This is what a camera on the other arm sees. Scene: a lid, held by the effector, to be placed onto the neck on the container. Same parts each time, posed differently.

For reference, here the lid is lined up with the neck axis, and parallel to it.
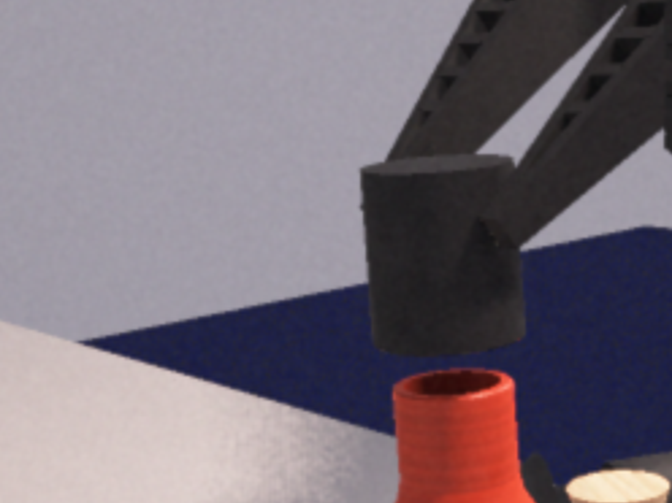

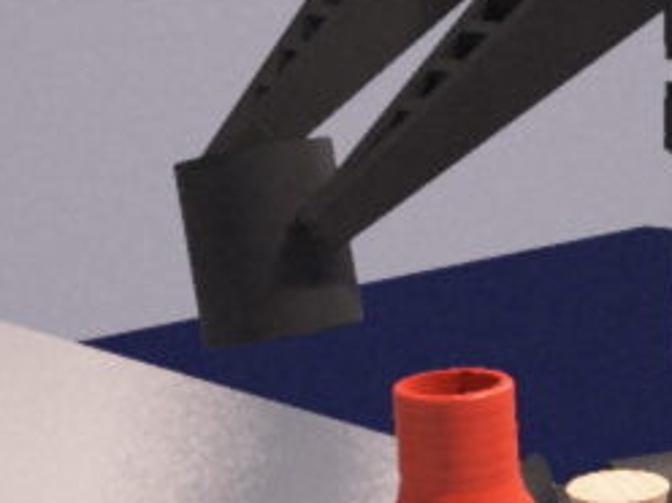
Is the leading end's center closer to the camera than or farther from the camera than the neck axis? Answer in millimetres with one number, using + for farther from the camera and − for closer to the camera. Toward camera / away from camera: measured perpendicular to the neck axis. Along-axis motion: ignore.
-12
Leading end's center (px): [284, 333]
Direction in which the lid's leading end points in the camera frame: [0.18, 0.98, -0.08]

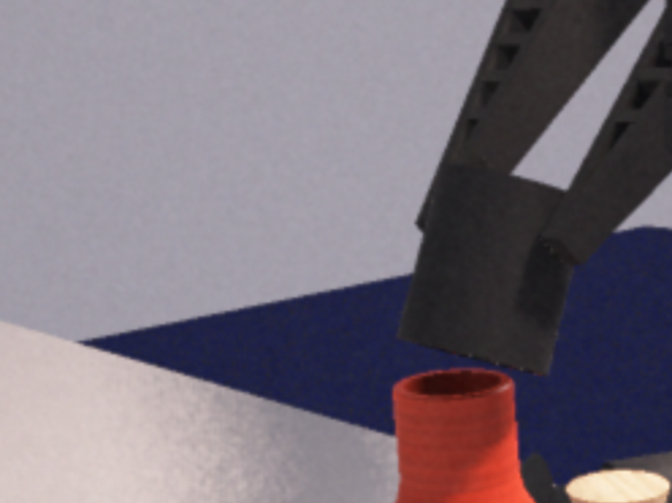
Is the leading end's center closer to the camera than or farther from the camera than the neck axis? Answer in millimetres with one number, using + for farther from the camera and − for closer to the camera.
-4
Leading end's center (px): [471, 357]
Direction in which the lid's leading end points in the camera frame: [-0.25, 0.95, -0.17]

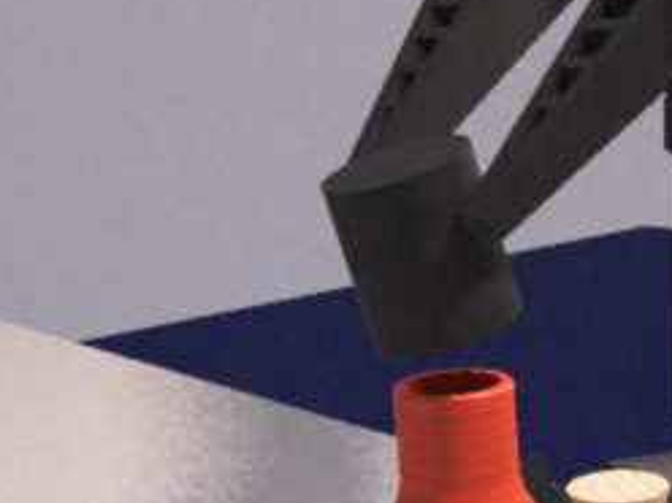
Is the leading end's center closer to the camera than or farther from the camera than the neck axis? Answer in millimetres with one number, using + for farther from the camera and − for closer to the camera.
0
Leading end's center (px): [448, 326]
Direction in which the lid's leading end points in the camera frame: [0.30, 0.94, 0.19]

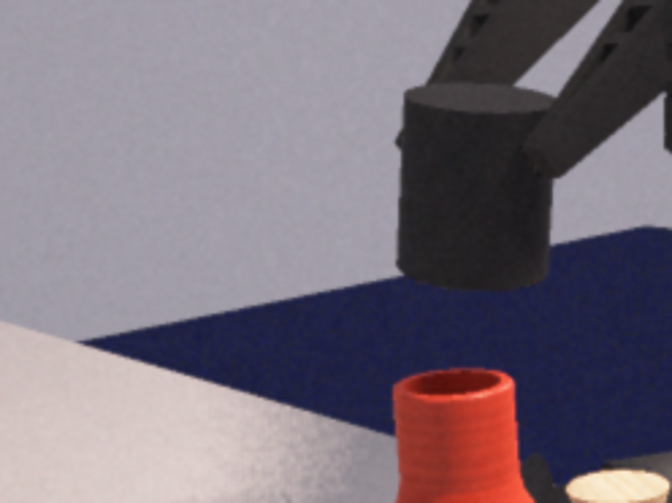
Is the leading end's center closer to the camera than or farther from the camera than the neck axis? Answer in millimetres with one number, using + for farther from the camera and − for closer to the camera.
4
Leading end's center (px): [471, 268]
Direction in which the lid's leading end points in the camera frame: [-0.05, 0.98, 0.18]

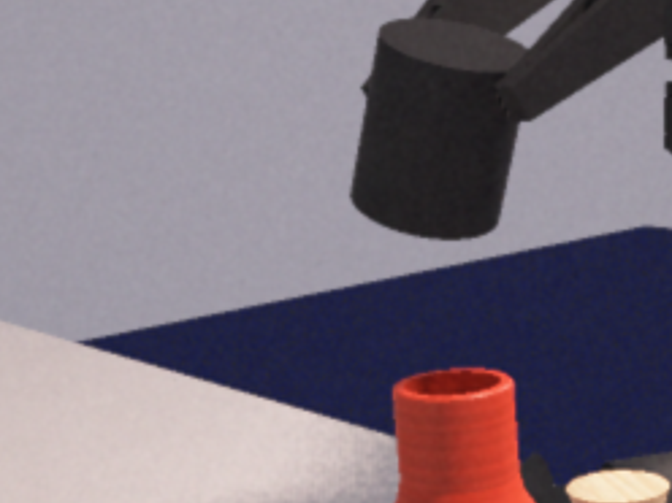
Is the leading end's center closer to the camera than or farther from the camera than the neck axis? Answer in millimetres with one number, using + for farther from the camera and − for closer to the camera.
5
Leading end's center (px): [424, 207]
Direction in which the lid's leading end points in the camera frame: [-0.18, 0.93, 0.32]

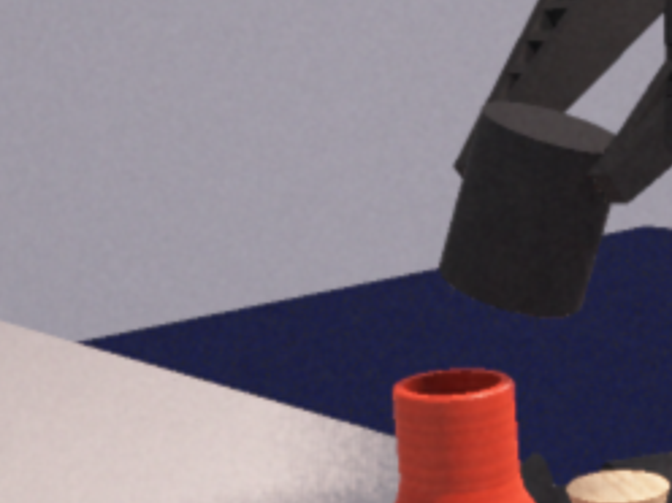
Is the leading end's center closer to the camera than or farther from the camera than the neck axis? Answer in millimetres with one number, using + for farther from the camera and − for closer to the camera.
11
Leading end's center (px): [509, 286]
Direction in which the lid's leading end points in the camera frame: [-0.25, 0.94, 0.21]
